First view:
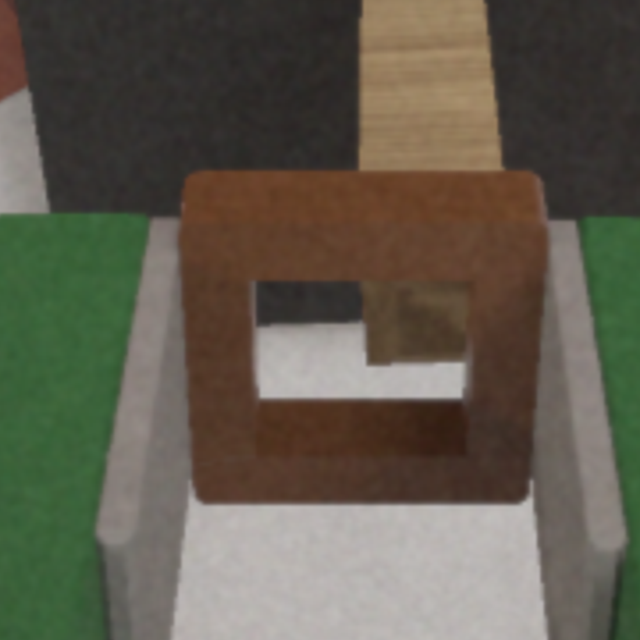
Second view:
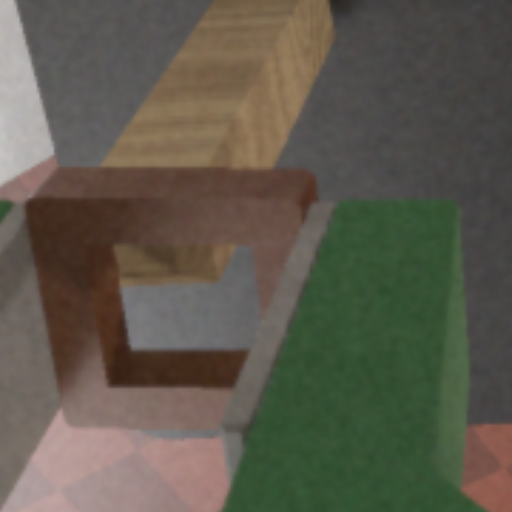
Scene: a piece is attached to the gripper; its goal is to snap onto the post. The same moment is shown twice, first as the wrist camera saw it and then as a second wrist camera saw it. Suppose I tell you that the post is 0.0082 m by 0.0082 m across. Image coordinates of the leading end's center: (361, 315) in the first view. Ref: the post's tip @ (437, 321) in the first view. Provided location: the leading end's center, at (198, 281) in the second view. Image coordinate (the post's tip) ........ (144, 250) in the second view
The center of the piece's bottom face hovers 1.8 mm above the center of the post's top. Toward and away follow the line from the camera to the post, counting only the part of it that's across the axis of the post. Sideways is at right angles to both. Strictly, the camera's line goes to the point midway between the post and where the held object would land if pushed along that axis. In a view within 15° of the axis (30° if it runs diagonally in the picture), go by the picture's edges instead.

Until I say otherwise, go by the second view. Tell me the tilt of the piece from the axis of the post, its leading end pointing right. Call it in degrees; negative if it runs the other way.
2
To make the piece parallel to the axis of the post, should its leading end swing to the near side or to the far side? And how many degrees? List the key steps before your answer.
Leading end at (198, 281)
10 mm back along its center line: (155, 357)
If it were straight, that would be at (158, 362)
The difference has a component of 3.3 px to the near side
At about 12.52 px/mm, that's 3.3 / 12.52 = 0.3 mm
Its back end leans asin(0.3 / 10) = 2° that way, so its leading end points to the far side
Final answer: 2 degrees to the near side
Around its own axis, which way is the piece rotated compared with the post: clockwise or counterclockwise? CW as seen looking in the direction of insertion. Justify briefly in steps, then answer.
Across its leading end, its midline runs from (70, 280) to (327, 282)
Matched to the post, that would run from (71, 287) to (326, 276)
So it's rolled about 3° clockwise
Final answer: Clockwise
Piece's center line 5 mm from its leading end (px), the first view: (362, 371)
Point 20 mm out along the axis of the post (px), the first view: (448, 557)
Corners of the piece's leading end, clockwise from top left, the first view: (183, 168), (542, 168), (521, 447), (199, 447)
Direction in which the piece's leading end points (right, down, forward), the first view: [0.01, -0.61, 0.79]
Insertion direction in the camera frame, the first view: [0.02, -0.58, 0.81]
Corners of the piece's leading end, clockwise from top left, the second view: (49, 164), (315, 166), (338, 391), (89, 389)
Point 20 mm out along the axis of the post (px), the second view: (46, 420)
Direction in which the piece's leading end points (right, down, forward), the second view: [0.01, -0.42, 0.91]
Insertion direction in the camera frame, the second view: [0.00, -0.46, 0.89]
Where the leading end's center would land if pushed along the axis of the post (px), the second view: (205, 268)
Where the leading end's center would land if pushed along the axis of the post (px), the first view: (361, 297)
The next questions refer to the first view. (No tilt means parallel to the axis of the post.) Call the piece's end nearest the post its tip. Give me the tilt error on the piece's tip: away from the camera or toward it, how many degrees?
Toward the camera, 2°
